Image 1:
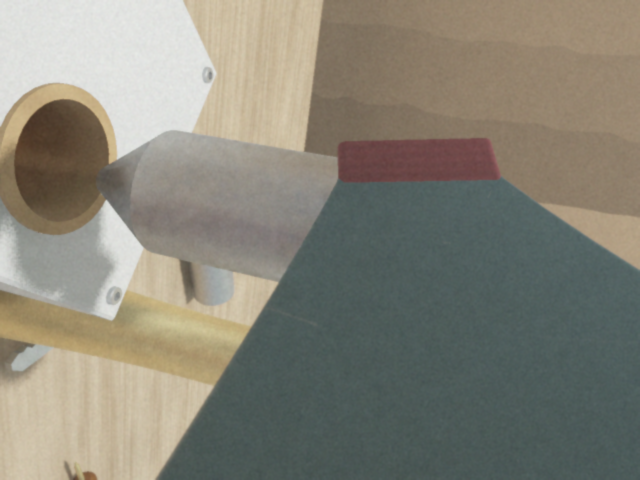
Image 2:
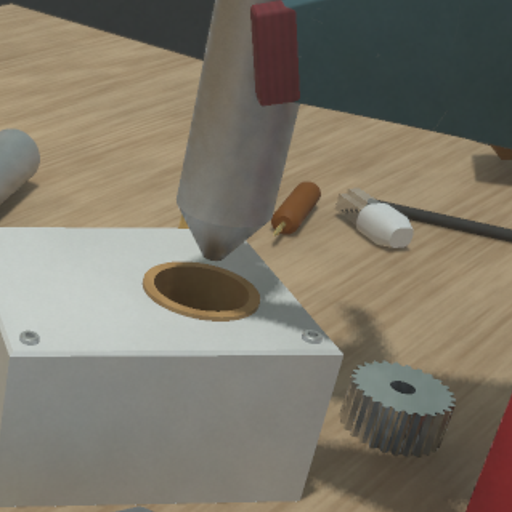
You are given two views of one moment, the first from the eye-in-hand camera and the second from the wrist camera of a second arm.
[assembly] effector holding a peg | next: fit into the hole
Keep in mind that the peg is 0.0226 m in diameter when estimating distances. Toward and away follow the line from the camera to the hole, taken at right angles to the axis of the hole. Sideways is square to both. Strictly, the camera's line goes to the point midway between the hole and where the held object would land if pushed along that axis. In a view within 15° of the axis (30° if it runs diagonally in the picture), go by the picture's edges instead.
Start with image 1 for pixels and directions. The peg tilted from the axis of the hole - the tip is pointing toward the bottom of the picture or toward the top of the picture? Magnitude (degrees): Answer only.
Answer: 0°

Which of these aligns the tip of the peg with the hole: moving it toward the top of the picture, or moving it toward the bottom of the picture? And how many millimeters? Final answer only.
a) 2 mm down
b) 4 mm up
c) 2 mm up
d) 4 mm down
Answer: c

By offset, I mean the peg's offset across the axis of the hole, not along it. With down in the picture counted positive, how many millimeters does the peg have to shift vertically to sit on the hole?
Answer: -2 mm
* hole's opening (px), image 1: (67, 162)
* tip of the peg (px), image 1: (105, 179)
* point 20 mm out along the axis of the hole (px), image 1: (161, 180)
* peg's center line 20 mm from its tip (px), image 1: (201, 199)
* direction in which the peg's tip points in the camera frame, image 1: [-0.96, -0.20, 0.19]
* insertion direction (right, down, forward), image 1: [-0.96, -0.21, 0.19]
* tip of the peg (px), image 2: (213, 256)
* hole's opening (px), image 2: (201, 288)
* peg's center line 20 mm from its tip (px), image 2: (229, 182)
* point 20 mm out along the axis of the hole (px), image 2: (217, 215)
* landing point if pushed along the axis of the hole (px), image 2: (206, 286)
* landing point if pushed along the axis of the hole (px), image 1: (66, 172)
